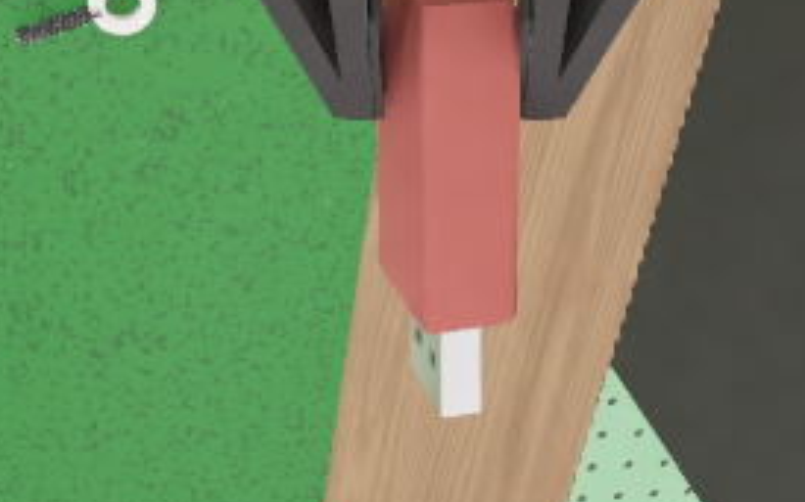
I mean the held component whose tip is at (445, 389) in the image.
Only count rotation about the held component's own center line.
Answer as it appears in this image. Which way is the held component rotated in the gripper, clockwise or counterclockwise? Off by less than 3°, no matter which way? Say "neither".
counterclockwise

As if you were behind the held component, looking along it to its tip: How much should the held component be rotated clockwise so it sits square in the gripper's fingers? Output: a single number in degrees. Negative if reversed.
17.9

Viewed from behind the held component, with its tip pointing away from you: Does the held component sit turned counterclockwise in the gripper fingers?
yes

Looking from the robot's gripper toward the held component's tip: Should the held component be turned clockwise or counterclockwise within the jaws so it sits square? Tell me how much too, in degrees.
clockwise, 17.9°
